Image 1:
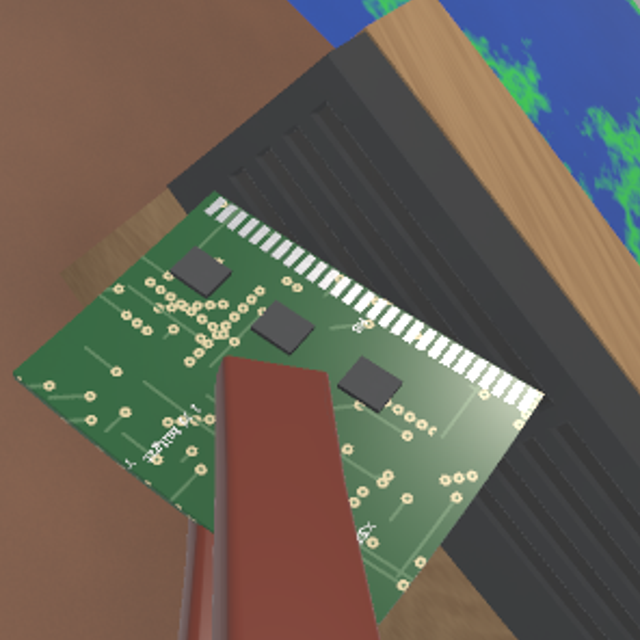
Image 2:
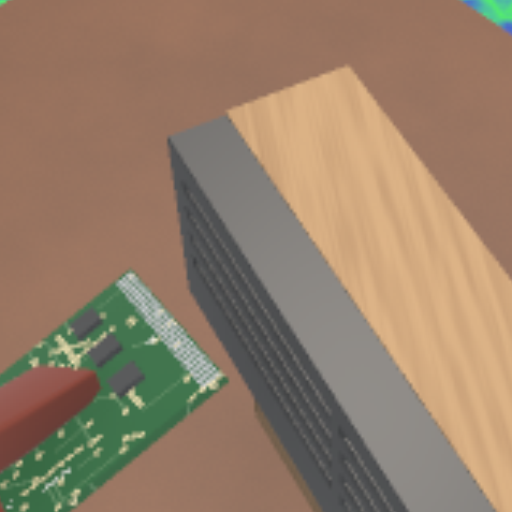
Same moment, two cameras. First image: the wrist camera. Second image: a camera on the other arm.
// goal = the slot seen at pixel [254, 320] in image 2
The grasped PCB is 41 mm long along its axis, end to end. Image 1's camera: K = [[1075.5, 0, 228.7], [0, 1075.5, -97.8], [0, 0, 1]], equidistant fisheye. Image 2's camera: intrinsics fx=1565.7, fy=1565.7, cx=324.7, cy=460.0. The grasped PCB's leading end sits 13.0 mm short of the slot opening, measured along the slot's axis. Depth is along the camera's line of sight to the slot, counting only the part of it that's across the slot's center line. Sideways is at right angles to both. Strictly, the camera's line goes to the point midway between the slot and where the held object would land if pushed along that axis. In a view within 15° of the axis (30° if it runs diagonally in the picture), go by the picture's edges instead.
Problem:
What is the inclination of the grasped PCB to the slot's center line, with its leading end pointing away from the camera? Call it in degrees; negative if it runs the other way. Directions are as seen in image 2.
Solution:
-10
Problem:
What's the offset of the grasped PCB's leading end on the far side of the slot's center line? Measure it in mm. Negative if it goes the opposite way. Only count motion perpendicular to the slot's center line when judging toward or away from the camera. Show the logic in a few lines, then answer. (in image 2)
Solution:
Image 2: leading end at (176,319), slot at (254,320)
Image 1: leading end at (371,293), slot at (402,281)
Let g be the gap along the axis, d the offset away from image 2's camera, and s the offset downward in image 2
s ≈ -5.1 mm
In image 2 it looks 12.3 mm out along the axis: 0.97 g + 0.23 d = 12.3
In image 1 it looks -2.0 mm across the axis (right is positive): -0.76 d + 0.65 s = -2.0
Solving: g = 13.1 mm, d = -1.7 mm
=> -1.7
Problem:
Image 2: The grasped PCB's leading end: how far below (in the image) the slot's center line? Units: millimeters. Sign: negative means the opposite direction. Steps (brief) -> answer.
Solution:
Leading end at (176,319), slot at (254,320)
Gap along the axis ≈ 13.0 mm
Pushed straight in, it lands at (245,291)
Its miss has a component of 29.8 px up in the image
Scale that way ≈ 5.83 px/mm
Offset = 29.8 / 5.83 = 5.1 mm
=> -5.1
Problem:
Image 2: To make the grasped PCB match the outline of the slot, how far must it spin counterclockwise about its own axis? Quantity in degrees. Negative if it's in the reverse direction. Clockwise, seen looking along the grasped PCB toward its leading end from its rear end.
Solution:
-29
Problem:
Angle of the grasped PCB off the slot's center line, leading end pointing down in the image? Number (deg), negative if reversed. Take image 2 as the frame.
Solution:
-17
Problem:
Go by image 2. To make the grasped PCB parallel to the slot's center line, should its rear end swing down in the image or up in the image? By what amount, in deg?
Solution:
Up, 17 degrees
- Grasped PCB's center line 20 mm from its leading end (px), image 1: (283,393)
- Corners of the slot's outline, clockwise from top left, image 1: (286,137), (296,129), (515,418), (503,424)
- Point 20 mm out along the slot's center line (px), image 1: (338,346)
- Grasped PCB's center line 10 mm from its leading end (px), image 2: (130,357)
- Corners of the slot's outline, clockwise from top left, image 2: (186,209), (328,434), (328,442), (188,217)
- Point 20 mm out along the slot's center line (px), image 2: (148,363)
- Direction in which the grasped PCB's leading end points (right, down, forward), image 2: [0.77, -0.64, 0.03]
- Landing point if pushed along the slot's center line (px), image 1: (411,252)
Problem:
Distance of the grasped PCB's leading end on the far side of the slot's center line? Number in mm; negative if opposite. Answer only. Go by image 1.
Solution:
-5.0
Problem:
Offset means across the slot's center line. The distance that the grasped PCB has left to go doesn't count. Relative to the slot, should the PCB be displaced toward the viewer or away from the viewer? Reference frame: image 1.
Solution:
Away from the viewer
